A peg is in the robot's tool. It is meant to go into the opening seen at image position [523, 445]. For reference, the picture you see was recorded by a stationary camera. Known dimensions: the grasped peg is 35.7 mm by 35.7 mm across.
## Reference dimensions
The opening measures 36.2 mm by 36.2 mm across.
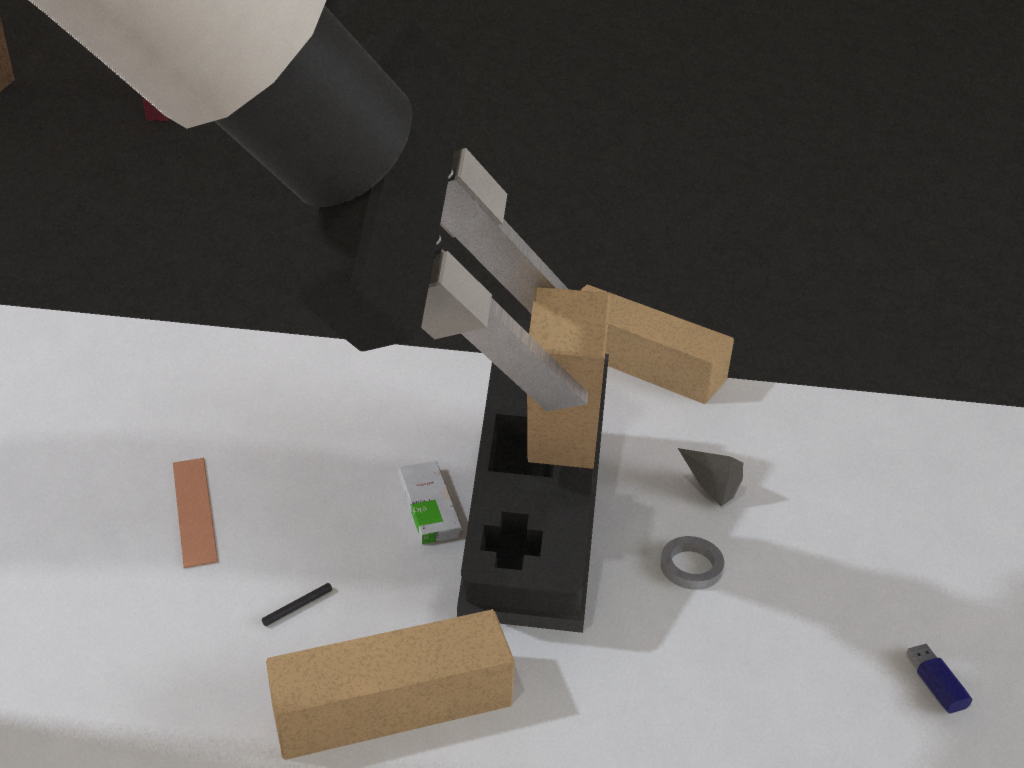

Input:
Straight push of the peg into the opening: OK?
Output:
Not yet. Move the peg 2.20 cm left and 0.20 cm to the far side. Then push it straight in.
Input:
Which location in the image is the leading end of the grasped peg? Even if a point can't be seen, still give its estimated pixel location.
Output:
[563, 437]
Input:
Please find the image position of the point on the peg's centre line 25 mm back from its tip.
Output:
[564, 415]
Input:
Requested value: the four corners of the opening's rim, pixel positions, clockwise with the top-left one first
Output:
[495, 413], [559, 419], [552, 477], [487, 471]
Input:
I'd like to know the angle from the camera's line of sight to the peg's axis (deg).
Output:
27
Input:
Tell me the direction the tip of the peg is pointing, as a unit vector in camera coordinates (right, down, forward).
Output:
[0.02, 0.49, 0.87]
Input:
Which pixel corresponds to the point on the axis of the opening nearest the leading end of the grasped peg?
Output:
[523, 433]
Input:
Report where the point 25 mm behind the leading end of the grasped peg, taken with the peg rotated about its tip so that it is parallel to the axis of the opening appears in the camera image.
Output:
[564, 415]
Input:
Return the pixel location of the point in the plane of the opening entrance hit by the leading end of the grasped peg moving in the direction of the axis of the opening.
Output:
[563, 449]
